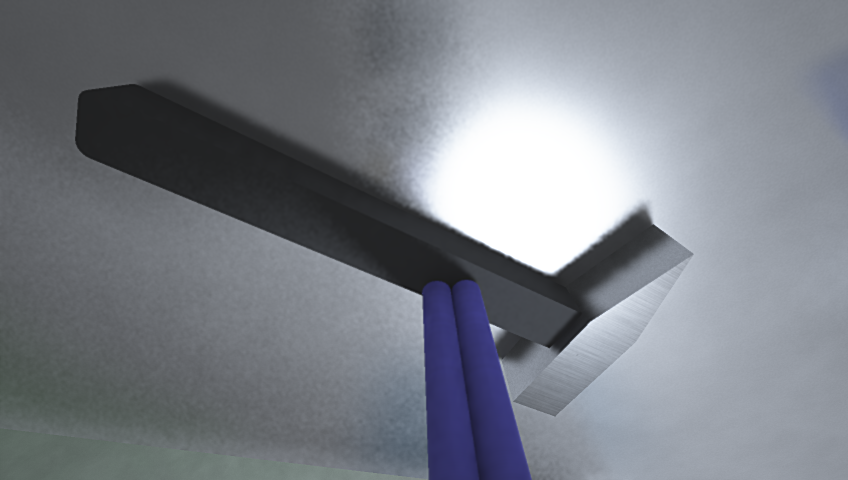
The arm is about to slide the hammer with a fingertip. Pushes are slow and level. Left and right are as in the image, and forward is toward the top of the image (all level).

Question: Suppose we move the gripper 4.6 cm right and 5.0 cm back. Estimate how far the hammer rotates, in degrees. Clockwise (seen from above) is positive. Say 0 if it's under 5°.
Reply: -31
